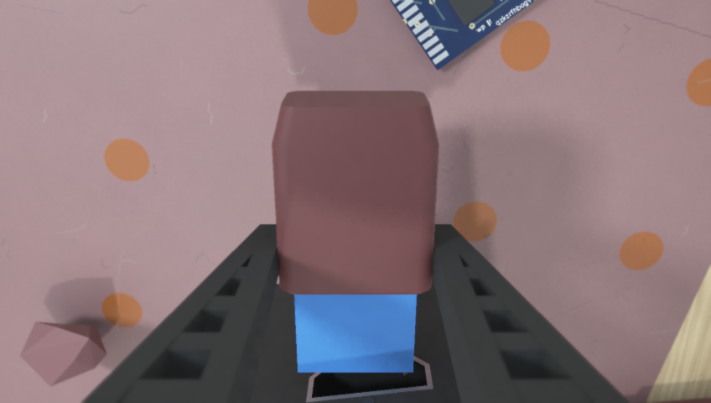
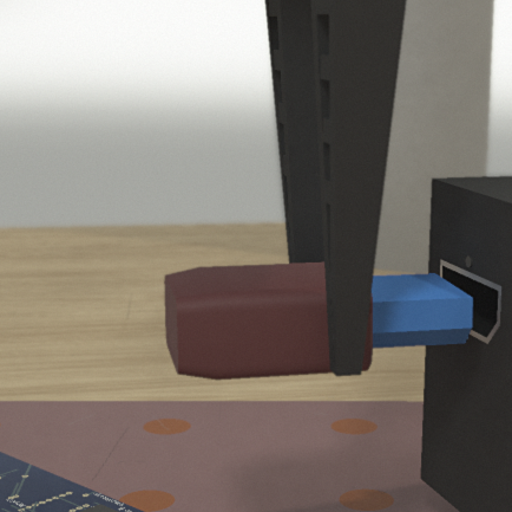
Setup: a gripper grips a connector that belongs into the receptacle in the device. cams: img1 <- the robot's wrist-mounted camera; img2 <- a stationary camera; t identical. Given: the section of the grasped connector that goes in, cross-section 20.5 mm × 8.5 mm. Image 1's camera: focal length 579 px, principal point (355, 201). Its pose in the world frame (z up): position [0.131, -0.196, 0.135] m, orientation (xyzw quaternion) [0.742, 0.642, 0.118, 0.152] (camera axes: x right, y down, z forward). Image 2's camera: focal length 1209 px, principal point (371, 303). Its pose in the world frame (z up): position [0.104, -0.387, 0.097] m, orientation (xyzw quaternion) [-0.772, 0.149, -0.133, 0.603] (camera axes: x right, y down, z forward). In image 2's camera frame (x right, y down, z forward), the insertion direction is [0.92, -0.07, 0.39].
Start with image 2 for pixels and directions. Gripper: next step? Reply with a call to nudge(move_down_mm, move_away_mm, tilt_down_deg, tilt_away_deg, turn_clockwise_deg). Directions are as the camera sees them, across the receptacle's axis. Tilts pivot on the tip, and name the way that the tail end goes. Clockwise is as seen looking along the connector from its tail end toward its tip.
nudge(-0.9, 1.8, 2, -8, 1)

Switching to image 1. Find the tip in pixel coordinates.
(355, 358)

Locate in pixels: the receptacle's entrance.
(369, 375)

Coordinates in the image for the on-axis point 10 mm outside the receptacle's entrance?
(361, 330)

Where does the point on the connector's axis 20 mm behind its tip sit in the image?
(355, 261)

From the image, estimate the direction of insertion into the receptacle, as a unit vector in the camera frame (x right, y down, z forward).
[0.15, 0.92, 0.37]

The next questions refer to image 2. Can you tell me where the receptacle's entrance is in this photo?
(468, 302)

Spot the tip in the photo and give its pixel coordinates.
(453, 308)

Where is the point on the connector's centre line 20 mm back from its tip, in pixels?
(340, 314)

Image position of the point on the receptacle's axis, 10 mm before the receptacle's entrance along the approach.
(416, 306)

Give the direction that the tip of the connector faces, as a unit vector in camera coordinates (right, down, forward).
[0.97, -0.05, 0.25]

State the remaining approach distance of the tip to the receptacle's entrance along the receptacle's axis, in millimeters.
4 mm

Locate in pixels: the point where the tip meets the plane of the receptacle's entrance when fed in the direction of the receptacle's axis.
(473, 307)

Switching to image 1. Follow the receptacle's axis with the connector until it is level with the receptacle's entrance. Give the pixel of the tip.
(358, 375)
